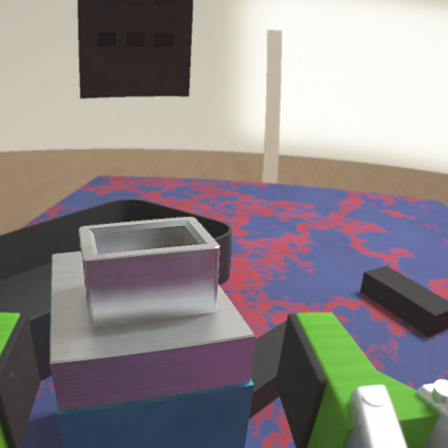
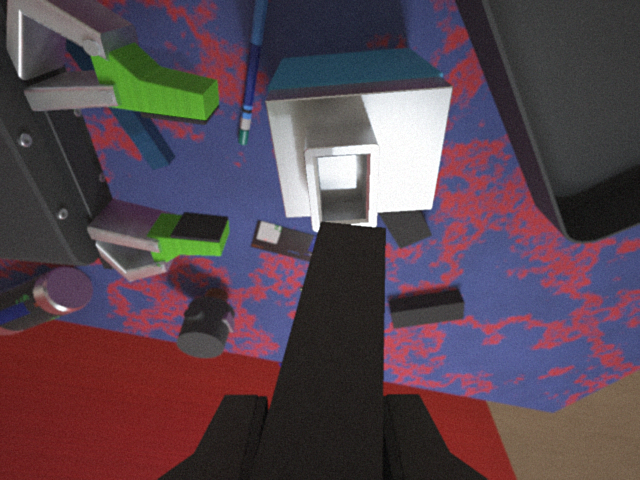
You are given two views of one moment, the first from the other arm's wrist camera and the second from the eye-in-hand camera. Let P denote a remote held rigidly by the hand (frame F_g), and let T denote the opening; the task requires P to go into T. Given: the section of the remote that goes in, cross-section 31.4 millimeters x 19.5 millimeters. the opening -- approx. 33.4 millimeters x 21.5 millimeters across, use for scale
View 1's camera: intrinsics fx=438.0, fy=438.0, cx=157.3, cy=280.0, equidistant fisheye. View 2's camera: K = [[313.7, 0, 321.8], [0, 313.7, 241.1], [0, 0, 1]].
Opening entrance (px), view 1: (144, 235)
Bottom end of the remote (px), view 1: (132, 90)
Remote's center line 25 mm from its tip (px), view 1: (133, 10)
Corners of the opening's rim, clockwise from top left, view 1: (93, 229), (184, 221), (201, 242), (98, 252)
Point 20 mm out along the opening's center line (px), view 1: (143, 177)
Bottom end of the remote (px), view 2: (350, 261)
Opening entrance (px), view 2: (343, 192)
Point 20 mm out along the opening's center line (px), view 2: (345, 218)
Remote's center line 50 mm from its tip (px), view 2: (327, 425)
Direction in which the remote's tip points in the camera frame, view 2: [0.16, -0.65, 0.75]
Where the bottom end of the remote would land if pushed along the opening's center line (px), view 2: (342, 187)
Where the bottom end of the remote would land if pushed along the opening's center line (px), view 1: (137, 236)

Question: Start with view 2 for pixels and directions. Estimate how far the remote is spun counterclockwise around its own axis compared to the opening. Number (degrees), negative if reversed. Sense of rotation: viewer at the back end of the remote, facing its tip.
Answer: -4

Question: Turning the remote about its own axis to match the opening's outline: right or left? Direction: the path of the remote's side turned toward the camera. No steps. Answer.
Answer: Left

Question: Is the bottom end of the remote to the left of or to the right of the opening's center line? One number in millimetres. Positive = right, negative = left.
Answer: 0

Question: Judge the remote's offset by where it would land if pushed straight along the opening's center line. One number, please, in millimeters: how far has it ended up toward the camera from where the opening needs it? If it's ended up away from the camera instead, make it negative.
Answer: +2 mm

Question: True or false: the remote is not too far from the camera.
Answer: True

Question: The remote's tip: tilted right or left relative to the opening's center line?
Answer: Right

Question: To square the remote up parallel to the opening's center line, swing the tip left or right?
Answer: Left
